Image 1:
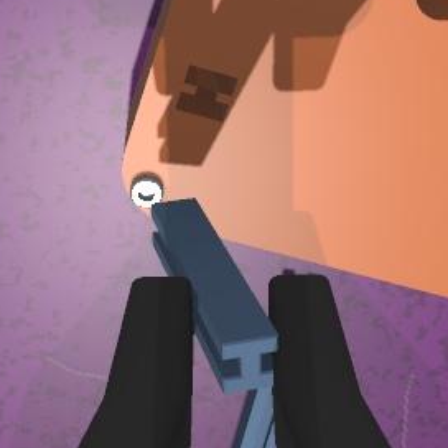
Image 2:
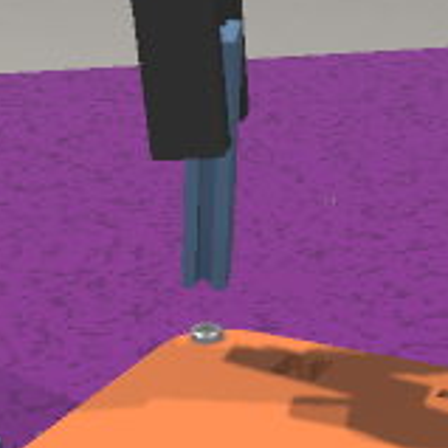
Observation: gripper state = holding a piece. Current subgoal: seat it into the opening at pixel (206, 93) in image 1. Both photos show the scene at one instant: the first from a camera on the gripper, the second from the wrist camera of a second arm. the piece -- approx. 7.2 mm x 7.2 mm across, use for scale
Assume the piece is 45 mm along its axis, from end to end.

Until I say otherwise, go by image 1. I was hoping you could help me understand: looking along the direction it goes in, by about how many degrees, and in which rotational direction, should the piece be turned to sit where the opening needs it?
19° clockwise

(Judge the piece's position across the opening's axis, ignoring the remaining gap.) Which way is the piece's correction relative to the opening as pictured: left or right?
Right

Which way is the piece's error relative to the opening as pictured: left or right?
Left

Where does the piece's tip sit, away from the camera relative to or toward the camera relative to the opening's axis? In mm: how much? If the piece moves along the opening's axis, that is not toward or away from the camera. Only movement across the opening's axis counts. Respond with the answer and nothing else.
Away, 16.3 mm

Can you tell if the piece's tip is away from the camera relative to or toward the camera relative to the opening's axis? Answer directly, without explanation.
Away

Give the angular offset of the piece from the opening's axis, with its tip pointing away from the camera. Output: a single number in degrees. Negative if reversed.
+6

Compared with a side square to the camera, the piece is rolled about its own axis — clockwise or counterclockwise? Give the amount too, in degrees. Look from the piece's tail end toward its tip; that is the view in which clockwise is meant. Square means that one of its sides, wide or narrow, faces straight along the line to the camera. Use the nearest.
Clockwise, 23°

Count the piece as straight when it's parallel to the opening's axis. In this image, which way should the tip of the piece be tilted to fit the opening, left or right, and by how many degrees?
Right, 13 degrees
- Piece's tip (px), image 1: [173, 220]
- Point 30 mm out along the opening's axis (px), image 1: [209, 181]
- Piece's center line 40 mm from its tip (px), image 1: [241, 346]
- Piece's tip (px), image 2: [206, 277]
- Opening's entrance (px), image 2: [301, 367]
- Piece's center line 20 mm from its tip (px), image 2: [210, 172]
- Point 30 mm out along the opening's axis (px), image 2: [299, 190]
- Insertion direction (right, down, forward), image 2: [0.04, 0.89, 0.46]
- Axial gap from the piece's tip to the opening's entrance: 12.8 mm
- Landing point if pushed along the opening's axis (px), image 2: [209, 349]
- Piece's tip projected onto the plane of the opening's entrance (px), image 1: [174, 182]
